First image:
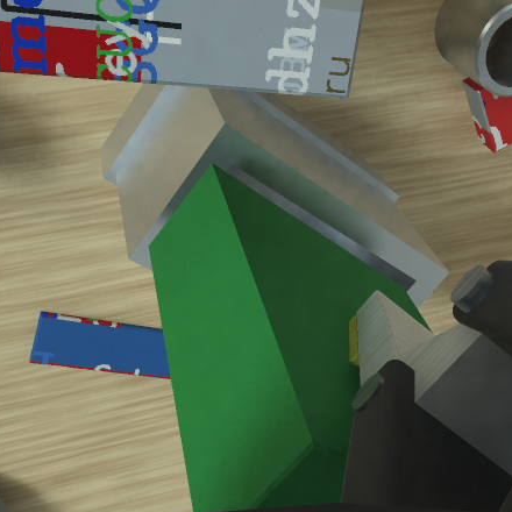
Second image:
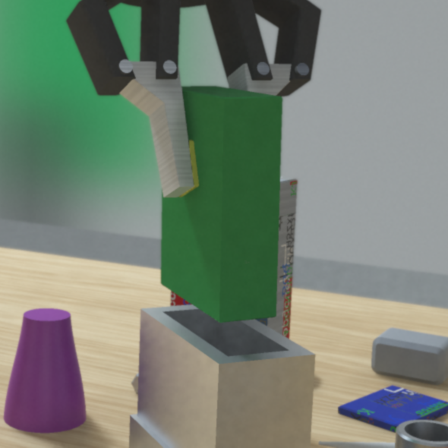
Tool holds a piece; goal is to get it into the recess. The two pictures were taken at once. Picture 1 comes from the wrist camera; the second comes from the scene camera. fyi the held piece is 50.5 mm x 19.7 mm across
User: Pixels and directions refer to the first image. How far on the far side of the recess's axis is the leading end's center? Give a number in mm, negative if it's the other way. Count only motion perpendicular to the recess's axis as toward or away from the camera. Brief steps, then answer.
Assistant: The first image: leading end at (285, 267), recess at (302, 266)
The second image: leading end at (215, 300), recess at (222, 329)
Let g be the gap along the axis, d the offset away from the first image's camera, and s the offset to the right in the first image
s ≈ -3.2 mm
In the first image it looks -1.3 mm out along the axis: 0.57 g + 0.82 d + 0.01 s = -1.3
In the second image it looks 9.7 mm out along the axis: 0.96 g - 0.28 d - 0.02 s = 9.7
Solving: g = 8.0 mm, d = -7.1 mm
Answer: -7.1
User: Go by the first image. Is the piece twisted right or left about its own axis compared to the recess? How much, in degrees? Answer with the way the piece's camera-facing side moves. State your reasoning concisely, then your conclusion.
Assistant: Across its leading end, its midline runs from (257, 301) to (315, 232)
Matched to the recess, that would run from (258, 301) to (314, 231)
So it's rolled about 1° right
Answer: 1° right
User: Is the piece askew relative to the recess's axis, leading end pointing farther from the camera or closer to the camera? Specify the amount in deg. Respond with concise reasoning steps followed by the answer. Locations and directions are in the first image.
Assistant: Leading end at (285, 267)
30 mm back along its center line: (326, 360)
If it were straight, that would be at (328, 358)
The difference has a component of 0.9 px farther from the camera
At about 4.43 px/mm, that's 0.9 / 4.43 = 0.2 mm
Its tail end leans asin(0.2 / 30) = 0° that way
Answer: 0°
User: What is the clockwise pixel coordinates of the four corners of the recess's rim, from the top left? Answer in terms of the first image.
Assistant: (232, 164), (416, 280), (358, 347), (170, 250)
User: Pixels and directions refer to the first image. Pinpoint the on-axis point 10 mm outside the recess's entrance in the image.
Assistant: (315, 291)
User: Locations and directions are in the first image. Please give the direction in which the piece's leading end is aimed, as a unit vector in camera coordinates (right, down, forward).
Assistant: [-0.29, -0.59, 0.76]
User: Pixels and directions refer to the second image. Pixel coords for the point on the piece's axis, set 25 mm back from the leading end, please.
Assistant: (216, 227)
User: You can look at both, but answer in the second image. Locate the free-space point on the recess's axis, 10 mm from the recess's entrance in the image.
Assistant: (223, 300)
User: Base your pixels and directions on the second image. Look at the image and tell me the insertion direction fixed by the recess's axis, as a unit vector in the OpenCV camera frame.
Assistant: [-0.03, 0.99, 0.14]
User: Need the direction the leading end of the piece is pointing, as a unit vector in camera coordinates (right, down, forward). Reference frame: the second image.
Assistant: [-0.01, 0.99, 0.15]
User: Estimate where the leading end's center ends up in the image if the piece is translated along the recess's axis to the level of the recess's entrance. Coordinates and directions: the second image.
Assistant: (214, 323)
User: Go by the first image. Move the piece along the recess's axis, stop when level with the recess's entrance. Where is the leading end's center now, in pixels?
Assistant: (276, 248)
